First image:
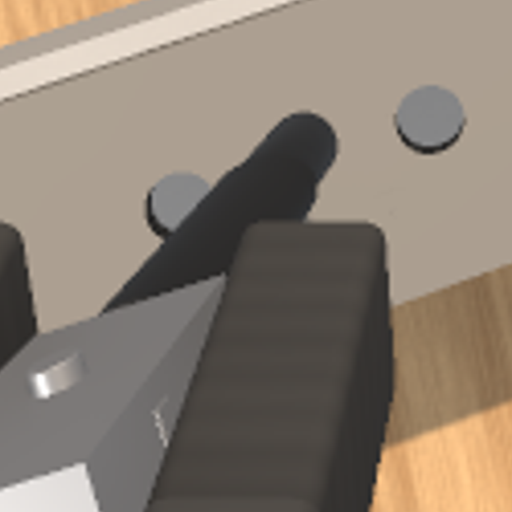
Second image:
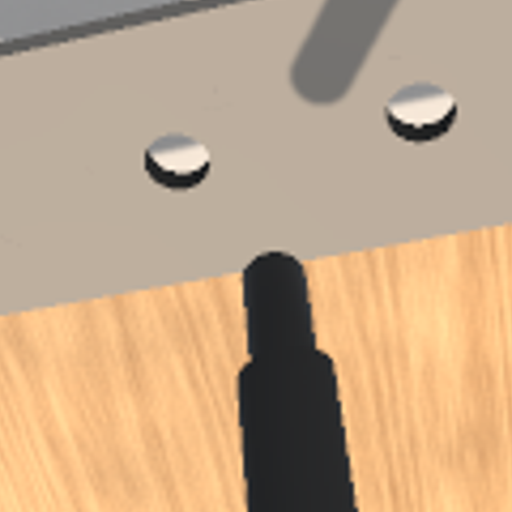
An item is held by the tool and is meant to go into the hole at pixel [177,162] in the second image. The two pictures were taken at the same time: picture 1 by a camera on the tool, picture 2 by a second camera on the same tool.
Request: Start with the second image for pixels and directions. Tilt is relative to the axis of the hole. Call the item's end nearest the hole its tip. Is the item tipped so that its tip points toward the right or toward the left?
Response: Its tip points toward the left.
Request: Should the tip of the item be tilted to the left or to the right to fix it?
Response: The tip should be tilted to the right.
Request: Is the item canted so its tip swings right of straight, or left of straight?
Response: Left
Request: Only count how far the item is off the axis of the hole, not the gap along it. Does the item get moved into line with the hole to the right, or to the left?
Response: left
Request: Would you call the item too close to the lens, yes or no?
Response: No
